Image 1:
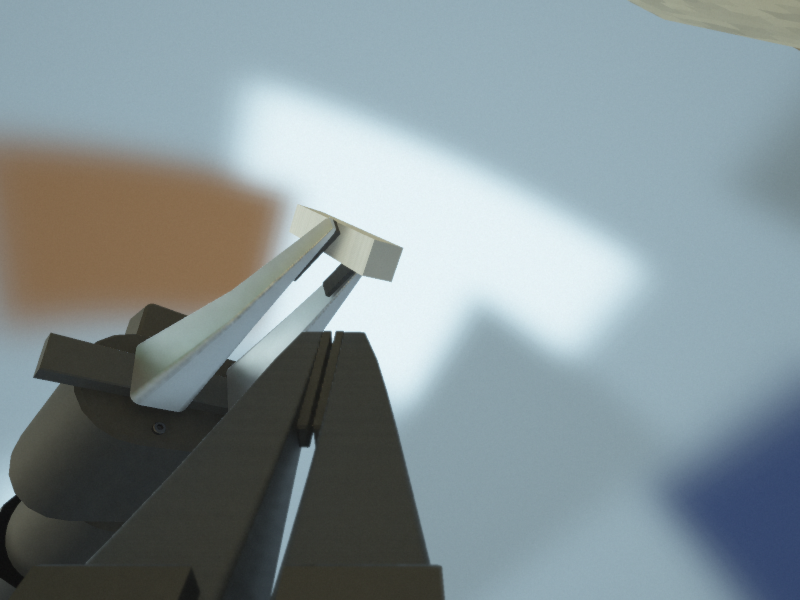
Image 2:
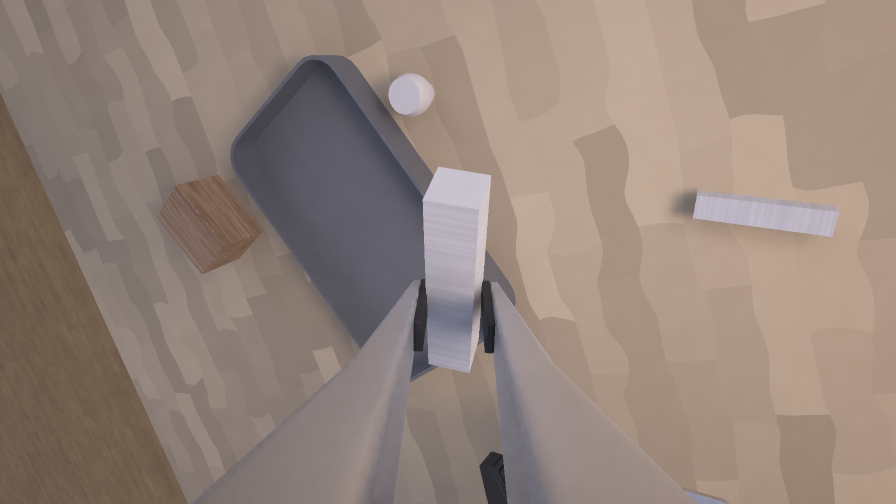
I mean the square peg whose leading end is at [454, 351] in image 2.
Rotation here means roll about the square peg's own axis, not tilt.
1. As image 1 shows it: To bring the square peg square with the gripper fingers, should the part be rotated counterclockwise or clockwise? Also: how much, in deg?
clockwise, 13°
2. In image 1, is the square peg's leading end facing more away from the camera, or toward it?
toward
